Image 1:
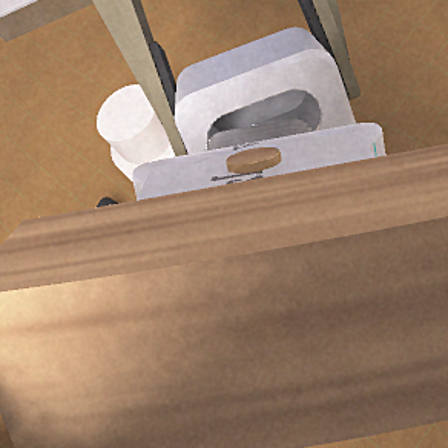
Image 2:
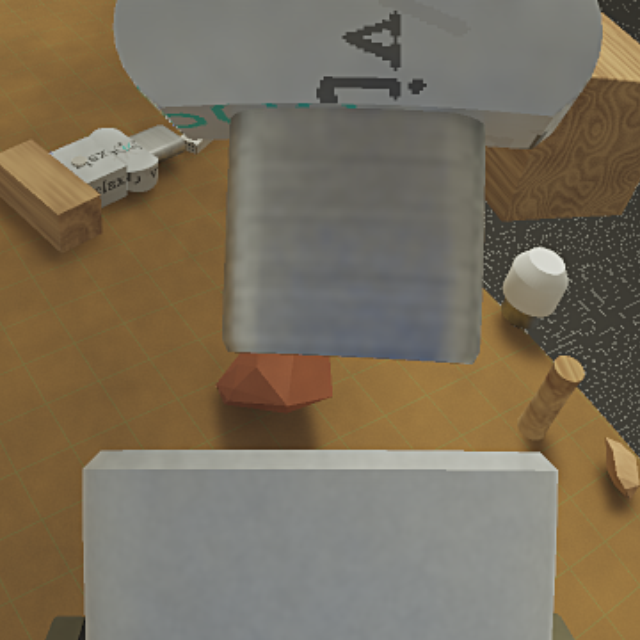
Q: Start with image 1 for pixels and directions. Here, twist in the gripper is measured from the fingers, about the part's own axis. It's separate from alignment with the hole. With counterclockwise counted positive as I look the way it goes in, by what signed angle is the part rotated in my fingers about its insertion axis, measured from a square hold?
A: 11°
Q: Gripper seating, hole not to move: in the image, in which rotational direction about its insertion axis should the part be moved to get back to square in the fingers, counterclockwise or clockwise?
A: Clockwise
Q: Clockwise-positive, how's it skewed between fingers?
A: -11°
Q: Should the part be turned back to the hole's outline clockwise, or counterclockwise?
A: counterclockwise
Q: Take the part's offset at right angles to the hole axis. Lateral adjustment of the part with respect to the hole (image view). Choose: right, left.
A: Right
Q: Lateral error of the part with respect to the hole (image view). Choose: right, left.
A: Left
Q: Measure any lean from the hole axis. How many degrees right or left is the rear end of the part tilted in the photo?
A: 2° left.
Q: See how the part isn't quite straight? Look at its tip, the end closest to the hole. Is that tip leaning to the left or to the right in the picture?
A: Right
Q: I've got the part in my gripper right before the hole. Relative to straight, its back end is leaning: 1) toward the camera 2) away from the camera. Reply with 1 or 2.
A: 1
